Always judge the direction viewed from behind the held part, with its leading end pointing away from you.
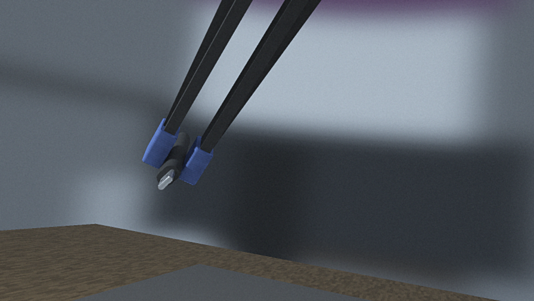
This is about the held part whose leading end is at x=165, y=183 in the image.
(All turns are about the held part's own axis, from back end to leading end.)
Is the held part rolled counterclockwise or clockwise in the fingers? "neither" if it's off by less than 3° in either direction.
counterclockwise
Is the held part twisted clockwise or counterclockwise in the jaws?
counterclockwise
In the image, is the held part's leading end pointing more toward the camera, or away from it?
toward
